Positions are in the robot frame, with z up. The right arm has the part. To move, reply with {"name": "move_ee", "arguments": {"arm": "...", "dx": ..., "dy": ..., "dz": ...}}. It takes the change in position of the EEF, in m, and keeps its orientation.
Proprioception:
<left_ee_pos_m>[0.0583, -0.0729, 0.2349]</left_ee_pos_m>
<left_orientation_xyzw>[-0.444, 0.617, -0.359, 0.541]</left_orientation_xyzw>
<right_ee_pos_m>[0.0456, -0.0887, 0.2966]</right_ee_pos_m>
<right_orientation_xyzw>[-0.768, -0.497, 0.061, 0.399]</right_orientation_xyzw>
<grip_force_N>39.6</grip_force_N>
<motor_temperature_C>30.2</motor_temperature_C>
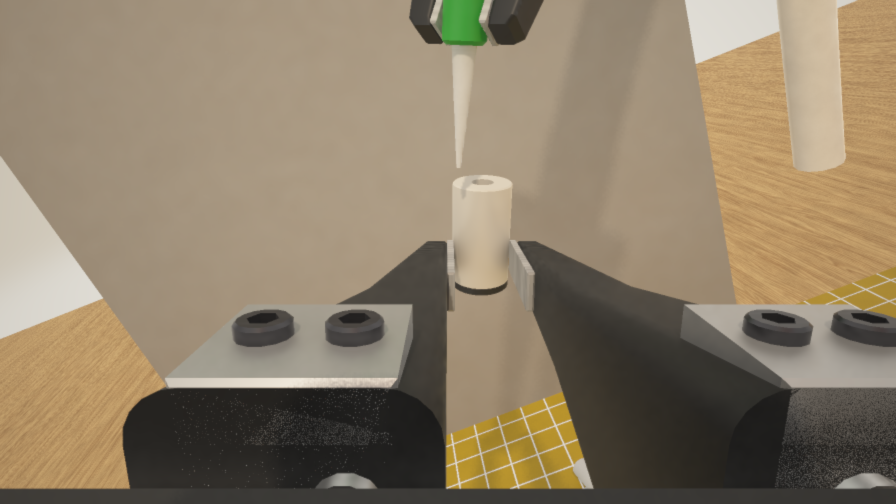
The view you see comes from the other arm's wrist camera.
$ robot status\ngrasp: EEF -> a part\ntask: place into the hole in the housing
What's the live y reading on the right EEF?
-0.0887
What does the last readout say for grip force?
39.6 N
